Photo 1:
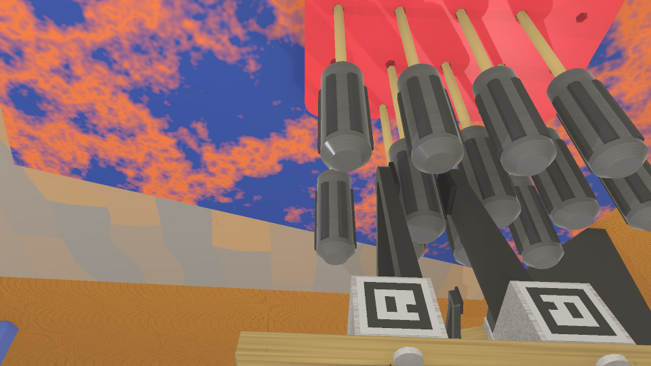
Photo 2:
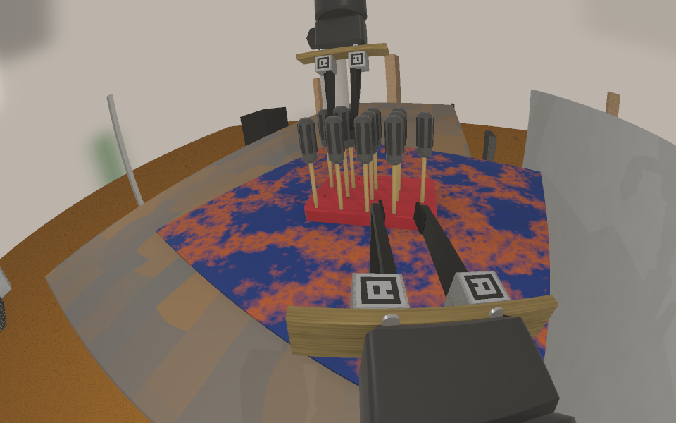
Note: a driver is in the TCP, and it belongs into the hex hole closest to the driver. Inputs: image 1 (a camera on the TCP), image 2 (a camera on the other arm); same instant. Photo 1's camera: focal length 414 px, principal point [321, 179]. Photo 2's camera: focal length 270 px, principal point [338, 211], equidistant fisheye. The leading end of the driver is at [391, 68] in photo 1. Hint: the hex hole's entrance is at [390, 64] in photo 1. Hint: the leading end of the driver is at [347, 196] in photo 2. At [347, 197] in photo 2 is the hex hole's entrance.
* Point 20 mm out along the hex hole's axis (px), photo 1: [395, 89]
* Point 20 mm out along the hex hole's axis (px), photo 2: [346, 179]
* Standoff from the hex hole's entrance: 1.1 mm
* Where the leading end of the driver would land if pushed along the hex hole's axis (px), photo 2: [347, 197]
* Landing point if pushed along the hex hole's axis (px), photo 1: [391, 67]
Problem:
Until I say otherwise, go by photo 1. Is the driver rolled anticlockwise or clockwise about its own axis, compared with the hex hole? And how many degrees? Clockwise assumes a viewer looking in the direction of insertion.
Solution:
Hard to tell from this view: probably between 12.0° clockwise and 20.0° anticlockwise. A closer look or another angle would help.
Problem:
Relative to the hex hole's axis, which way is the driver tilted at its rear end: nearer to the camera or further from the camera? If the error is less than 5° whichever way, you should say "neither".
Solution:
neither
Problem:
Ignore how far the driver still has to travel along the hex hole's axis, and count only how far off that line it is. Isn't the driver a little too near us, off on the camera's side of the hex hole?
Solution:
No
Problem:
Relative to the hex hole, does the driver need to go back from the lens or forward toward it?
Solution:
Forward toward the lens, 1.7 mm.
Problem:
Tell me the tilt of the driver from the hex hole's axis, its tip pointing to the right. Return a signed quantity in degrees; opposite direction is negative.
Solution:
0.0
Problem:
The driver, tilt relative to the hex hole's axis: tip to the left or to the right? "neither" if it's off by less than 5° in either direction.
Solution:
neither
